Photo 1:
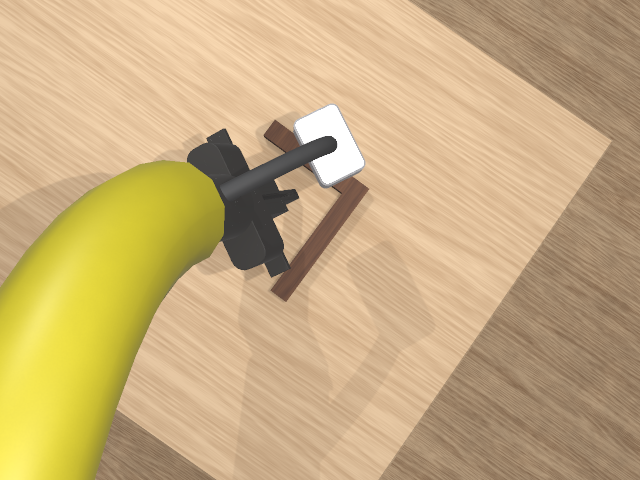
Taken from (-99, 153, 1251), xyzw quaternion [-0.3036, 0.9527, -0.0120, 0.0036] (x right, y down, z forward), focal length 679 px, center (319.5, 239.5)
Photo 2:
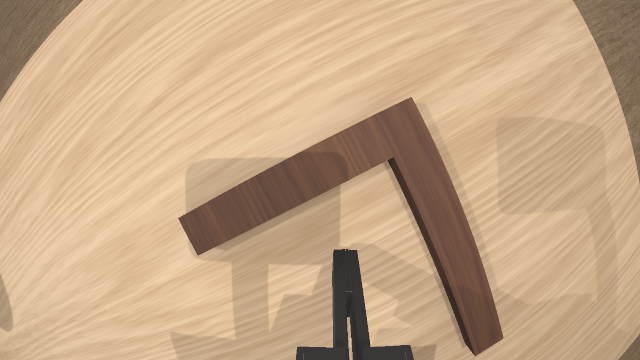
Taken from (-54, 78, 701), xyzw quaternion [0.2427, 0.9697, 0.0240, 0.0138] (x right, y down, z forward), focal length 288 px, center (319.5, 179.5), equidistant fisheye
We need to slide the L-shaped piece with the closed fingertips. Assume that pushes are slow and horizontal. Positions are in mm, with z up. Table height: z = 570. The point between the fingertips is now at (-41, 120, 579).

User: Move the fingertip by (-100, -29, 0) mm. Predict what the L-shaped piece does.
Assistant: It slides along with almost no turn.

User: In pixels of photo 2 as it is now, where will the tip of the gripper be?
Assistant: (494, 105)
